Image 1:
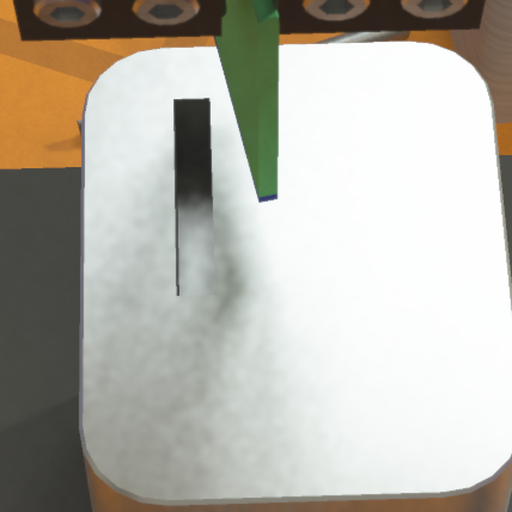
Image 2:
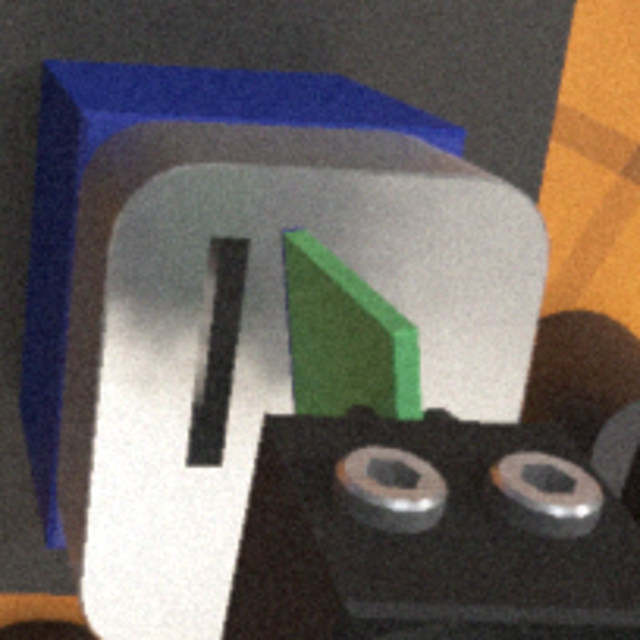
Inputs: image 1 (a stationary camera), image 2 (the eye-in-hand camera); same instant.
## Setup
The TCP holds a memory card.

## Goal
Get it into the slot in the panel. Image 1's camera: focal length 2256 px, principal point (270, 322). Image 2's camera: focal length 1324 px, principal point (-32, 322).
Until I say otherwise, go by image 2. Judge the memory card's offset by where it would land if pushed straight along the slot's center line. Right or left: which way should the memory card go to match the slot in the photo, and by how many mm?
Left, 6 mm
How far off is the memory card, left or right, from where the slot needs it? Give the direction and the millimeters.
6 mm right
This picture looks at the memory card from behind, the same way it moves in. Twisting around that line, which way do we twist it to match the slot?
Clockwise.
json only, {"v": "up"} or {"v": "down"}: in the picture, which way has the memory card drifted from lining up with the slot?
{"v": "up"}
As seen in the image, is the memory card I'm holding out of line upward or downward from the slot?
upward
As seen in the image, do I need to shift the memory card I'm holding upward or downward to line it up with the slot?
downward
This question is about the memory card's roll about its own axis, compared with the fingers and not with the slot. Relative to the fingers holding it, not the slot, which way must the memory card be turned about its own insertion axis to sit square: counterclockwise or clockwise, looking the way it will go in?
Clockwise
